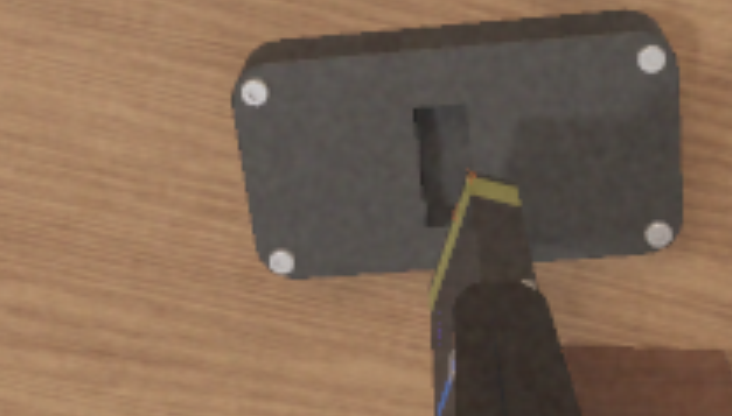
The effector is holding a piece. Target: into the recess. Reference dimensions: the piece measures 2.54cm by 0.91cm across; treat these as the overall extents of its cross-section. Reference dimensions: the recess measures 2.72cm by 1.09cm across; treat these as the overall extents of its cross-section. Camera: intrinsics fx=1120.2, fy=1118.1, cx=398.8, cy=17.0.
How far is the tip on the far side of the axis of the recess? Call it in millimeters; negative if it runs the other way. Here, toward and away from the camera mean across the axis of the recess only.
2.5
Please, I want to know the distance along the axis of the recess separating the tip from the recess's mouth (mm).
23.2 mm
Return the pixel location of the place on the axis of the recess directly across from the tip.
(445, 223)
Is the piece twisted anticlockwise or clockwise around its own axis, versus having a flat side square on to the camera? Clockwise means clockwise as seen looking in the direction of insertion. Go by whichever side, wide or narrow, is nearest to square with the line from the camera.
clockwise
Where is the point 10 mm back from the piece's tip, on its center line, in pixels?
(474, 263)
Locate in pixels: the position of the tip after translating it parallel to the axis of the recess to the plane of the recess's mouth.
(469, 177)
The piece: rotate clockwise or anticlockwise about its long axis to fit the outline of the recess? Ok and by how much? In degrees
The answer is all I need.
anticlockwise, 21.5 degrees
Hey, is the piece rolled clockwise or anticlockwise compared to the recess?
clockwise
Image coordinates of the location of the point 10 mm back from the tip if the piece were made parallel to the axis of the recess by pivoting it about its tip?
(472, 263)
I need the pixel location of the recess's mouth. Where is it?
(445, 166)
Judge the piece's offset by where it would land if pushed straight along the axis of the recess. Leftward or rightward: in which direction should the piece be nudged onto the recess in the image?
Leftward
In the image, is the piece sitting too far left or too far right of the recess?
Right
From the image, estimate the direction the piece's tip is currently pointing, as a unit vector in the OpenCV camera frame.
[0.00, -0.32, 0.95]
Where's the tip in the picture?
(471, 234)
